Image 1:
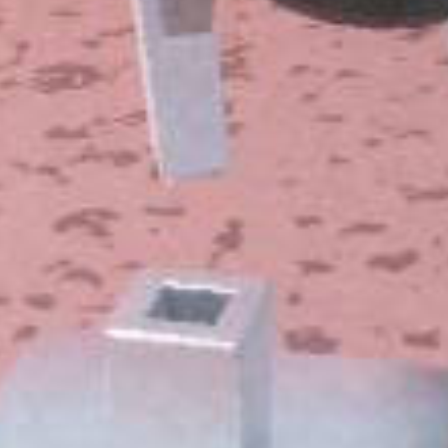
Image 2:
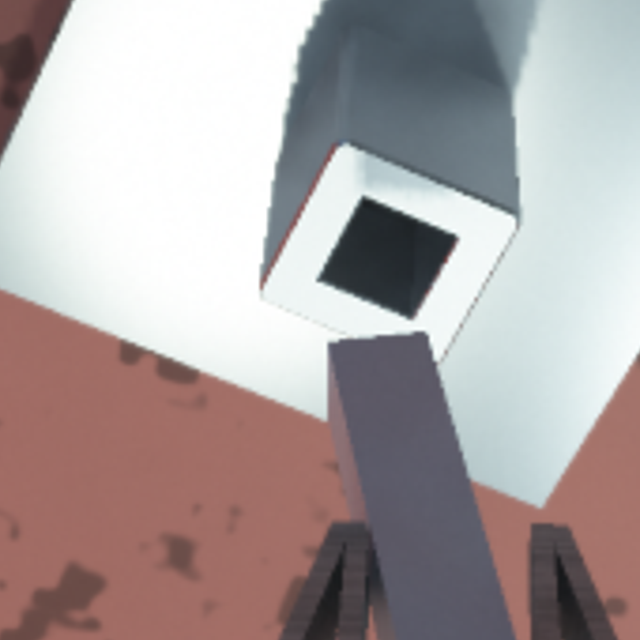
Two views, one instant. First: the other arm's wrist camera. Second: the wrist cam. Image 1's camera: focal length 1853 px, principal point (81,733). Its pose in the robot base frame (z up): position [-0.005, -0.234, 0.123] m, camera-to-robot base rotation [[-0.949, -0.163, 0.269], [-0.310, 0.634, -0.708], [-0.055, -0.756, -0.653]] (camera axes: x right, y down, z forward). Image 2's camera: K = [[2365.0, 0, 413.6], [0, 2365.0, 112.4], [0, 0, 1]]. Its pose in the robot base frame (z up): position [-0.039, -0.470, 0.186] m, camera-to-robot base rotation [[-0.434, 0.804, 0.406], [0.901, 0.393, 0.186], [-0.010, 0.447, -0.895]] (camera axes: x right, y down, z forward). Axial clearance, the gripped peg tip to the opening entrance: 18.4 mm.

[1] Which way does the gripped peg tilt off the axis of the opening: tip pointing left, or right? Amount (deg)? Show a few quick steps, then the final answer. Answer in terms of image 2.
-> Tip at (376,372)
20 mm back along its center line: (422,554)
If it were straight, that would be at (369,530)
The difference has a component of 54.7 px right
At about 14.42 px/mm, that's 54.7 / 14.42 = 3.8 mm
Its rear end leans asin(3.8 / 20) = 11° that way, so its tip points left
Final answer: 11° left

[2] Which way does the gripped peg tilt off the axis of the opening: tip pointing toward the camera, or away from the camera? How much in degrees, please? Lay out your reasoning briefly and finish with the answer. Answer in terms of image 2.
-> Tip at (376,372)
20 mm back along its center line: (422,554)
If it were straight, that would be at (369,530)
The difference has a component of 26.3 px away from the camera
At about 11.73 px/mm, that's 26.3 / 11.73 = 2.2 mm
Its rear end leans asin(2.2 / 20) = 6° that way, so its tip points toward the camera
Final answer: 6° toward

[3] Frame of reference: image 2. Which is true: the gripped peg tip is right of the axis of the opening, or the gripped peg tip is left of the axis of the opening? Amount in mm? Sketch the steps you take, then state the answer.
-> Tip at (376,372), opening at (388,258)
Gap along the axis ≈ 18.4 mm
Pushed straight in, it lands at (381,252)
Its miss has a component of 6.8 px left
Scale that way ≈ 11.96 px/mm
Offset = 6.8 / 11.96 = 0.6 mm
Final answer: 0.6 mm left

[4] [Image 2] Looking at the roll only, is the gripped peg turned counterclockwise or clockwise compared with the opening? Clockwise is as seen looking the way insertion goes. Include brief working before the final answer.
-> Across its tip, its midline runs from (326,378) to (425,367)
Matched to the opening, that would run from (331,360) to (420,384)
So it's rolled about 26° counterclockwise
Final answer: counterclockwise

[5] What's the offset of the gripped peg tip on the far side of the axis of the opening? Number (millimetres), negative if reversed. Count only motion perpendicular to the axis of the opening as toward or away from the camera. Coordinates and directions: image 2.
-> -0.5
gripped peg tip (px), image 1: (190,156)
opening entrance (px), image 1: (189,303)
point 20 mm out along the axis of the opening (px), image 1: (186,145)
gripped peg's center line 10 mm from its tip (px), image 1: (181,80)
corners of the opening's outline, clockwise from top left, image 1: (164,283), (233,290), (214,324), (144,317)
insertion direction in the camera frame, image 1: [0.06, 0.76, 0.65]
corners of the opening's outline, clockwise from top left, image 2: (363,197), (458,238), (412,318), (318,279)
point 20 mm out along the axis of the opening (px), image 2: (383,390)
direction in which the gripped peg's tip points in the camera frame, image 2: [-0.18, -0.54, 0.82]
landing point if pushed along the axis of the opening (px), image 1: (193,301)
